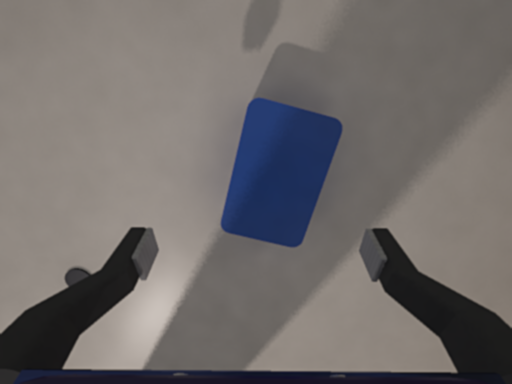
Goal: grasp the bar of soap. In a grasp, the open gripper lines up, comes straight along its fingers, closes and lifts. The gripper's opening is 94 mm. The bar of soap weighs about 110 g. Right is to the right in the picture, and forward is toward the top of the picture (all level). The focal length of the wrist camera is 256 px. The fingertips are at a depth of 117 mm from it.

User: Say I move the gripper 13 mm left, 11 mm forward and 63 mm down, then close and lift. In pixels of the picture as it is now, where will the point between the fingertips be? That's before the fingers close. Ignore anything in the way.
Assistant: (239, 177)

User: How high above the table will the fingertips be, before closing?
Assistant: 17 mm

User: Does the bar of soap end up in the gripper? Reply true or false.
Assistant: false

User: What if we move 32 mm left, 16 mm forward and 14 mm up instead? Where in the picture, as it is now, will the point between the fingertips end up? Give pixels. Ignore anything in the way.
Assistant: (176, 220)

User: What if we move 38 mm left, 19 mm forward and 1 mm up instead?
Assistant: (170, 200)

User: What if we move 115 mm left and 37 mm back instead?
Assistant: (32, 302)

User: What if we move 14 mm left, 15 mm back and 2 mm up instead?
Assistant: (227, 269)
